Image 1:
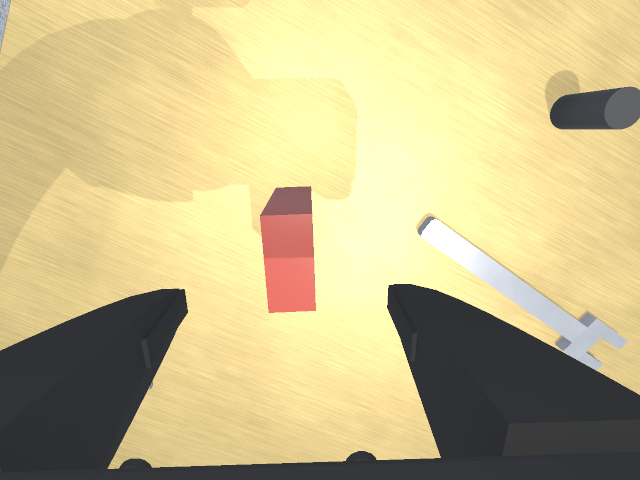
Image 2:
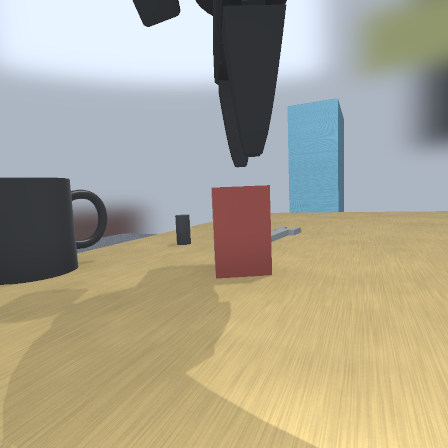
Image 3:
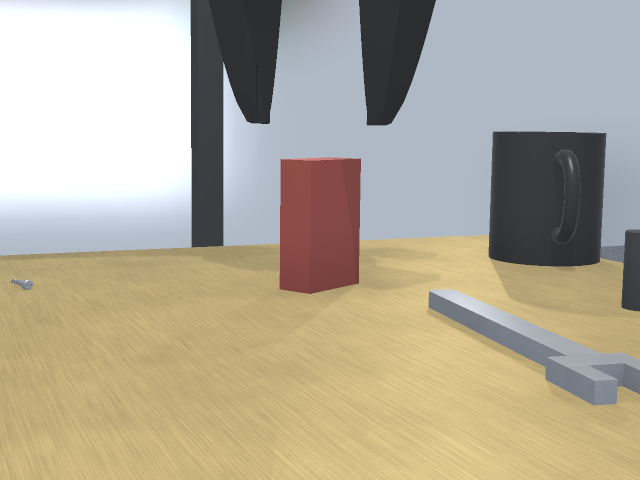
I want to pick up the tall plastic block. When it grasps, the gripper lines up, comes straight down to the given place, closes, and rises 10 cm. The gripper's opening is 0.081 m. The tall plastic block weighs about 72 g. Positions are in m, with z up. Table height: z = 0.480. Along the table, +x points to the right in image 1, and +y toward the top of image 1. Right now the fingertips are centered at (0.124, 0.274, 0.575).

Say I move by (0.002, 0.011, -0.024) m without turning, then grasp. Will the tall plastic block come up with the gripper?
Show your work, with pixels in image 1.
Open fingertips: (206, 255) and (382, 252)
Their height above the table: 0.072 m
Way in: clear.
The fingers overlap it by 0.004 m from their tips.
Width at the pads: 0.022 m
Once gripped, the pads press on it head-on.
Weight: about 72 g
Center of mass: (293, 240), 0.004 m horizontally from the middle of where it's gripped
The pads can hold that.
Answer: Yes.

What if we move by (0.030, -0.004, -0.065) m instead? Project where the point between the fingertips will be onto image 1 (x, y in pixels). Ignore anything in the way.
(346, 252)

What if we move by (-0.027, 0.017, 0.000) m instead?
(216, 260)

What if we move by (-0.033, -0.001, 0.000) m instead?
(206, 302)

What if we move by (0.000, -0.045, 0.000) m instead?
(290, 388)
